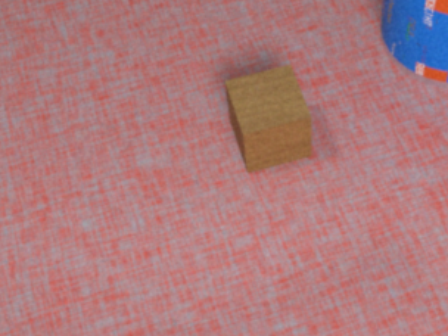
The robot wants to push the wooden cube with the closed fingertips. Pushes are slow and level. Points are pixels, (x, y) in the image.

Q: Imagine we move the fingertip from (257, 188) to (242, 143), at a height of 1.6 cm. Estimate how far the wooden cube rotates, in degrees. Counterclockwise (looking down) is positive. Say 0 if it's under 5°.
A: -16
